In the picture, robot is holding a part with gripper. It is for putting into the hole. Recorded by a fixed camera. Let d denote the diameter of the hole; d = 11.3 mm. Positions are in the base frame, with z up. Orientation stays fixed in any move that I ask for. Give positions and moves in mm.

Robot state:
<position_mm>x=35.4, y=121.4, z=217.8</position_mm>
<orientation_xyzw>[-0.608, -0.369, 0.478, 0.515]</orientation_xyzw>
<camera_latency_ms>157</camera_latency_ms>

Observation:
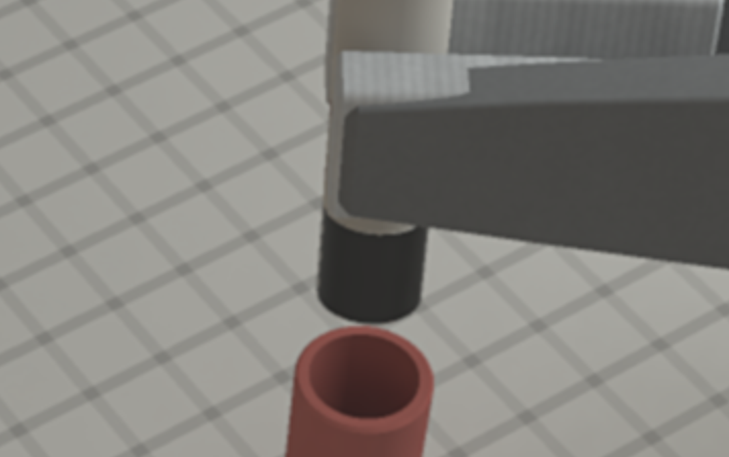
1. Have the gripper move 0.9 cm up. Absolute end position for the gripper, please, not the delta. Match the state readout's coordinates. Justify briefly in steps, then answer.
Now at x=35.4, y=121.4, z=217.8
Move by x=0.0, y=0.0, z=9.0
x: 35.4 + 0.0 = 35.4
y: 121.4 + 0.0 = 121.4
z: 217.8 + 9.0 = 226.8
Answer: x=35.4, y=121.4, z=226.8
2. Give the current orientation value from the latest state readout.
[-0.608, -0.369, 0.478, 0.515]
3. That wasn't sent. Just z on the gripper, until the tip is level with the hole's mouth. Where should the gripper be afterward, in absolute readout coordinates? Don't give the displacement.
x=35.4, y=121.4, z=208.6
